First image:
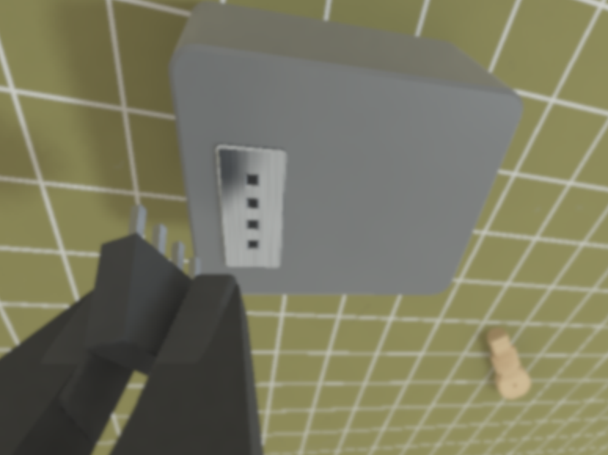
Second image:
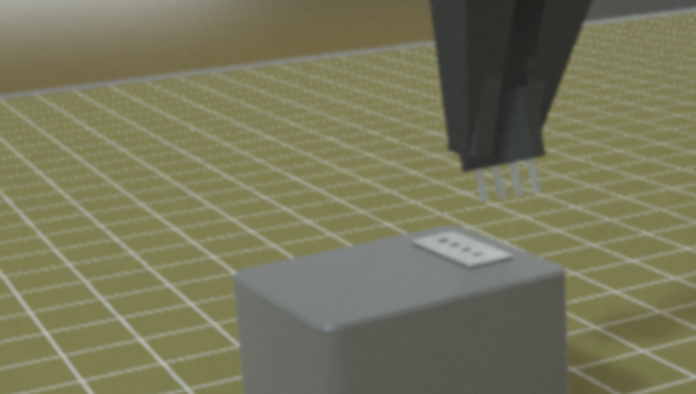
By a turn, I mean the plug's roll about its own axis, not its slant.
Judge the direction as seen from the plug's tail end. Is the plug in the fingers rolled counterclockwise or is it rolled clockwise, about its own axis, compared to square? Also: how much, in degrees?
15 deg counterclockwise
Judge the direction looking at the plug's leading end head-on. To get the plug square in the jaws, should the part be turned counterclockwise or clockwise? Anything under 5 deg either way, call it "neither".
Counterclockwise
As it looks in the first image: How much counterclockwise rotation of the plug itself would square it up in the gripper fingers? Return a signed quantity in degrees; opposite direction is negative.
-15
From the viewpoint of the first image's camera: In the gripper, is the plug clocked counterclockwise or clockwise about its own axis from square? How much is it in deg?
15 deg counterclockwise
